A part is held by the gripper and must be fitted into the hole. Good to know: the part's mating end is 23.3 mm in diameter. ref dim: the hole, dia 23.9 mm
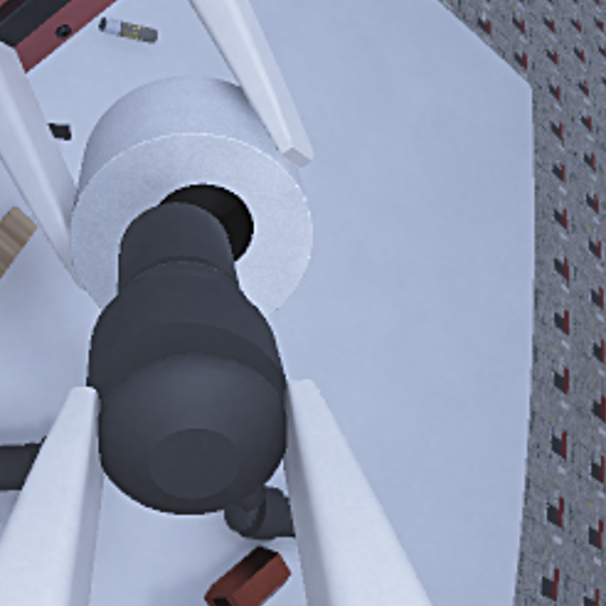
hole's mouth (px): [201, 230]
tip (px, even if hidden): [174, 252]
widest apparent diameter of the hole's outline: 104 px
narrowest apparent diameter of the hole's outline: 89 px
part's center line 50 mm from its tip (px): [186, 379]
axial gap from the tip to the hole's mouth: 16.8 mm
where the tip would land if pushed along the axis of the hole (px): [174, 212]
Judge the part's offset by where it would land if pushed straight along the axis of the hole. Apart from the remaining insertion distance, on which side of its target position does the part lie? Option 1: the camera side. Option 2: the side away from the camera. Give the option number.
1
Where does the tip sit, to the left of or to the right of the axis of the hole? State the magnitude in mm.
left, 6.0 mm
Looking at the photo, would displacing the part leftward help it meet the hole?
No
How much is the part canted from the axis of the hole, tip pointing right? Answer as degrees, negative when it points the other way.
-2
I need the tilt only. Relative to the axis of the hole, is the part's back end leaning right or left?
right
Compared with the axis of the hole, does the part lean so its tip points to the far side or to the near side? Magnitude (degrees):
far side, 8°
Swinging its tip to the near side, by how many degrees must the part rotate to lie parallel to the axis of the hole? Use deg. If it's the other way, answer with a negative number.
8
